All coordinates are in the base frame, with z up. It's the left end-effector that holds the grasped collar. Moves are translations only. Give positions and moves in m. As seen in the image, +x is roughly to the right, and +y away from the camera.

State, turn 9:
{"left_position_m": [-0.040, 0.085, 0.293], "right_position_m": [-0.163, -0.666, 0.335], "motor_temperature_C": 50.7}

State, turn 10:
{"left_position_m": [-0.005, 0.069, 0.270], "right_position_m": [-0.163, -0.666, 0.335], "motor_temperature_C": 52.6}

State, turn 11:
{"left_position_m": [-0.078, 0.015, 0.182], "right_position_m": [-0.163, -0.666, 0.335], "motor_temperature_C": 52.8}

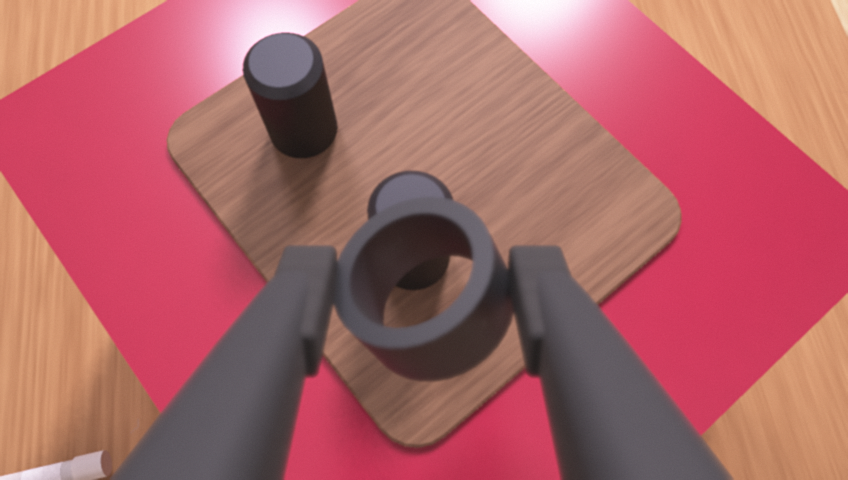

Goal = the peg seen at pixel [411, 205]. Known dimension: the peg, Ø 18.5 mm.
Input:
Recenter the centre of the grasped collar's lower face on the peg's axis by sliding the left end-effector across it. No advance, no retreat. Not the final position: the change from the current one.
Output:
[-0.005, 0.024, 0.000]
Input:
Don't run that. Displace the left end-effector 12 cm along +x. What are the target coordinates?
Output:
[0.042, 0.015, 0.182]
